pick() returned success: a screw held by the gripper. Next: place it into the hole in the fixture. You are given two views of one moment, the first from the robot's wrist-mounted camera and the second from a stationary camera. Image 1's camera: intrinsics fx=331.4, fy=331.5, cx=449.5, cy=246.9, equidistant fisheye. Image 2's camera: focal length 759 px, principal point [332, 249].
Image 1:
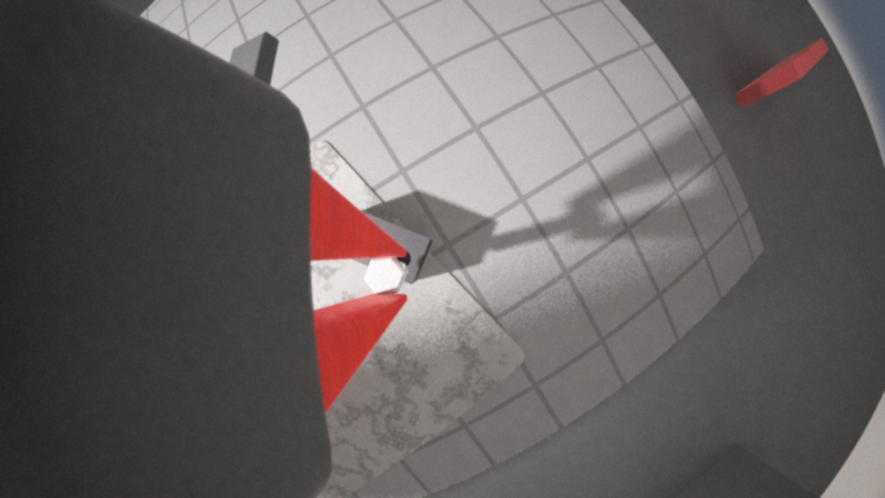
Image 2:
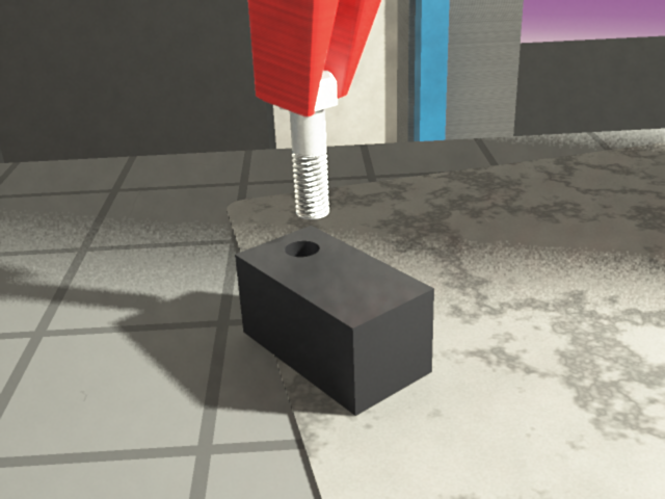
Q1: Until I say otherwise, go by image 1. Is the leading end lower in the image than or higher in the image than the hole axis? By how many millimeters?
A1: Lower, 6 mm

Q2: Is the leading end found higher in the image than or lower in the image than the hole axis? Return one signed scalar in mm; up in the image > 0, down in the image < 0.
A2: -6

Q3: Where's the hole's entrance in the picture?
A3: [401, 258]

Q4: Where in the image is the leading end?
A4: [399, 270]

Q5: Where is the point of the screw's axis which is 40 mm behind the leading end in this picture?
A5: [384, 276]

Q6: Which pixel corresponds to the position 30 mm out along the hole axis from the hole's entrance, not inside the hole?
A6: [392, 259]

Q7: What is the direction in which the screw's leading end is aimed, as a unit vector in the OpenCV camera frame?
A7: [0.00, 0.01, 1.00]

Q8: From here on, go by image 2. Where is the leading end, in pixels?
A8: [312, 212]

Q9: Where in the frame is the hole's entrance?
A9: [302, 248]

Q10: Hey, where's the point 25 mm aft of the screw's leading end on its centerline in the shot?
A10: [308, 131]

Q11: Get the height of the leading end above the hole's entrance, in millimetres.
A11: 9 mm

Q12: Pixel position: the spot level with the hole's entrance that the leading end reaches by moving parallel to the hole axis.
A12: [314, 240]

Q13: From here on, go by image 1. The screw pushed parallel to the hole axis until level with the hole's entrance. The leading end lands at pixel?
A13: [401, 269]
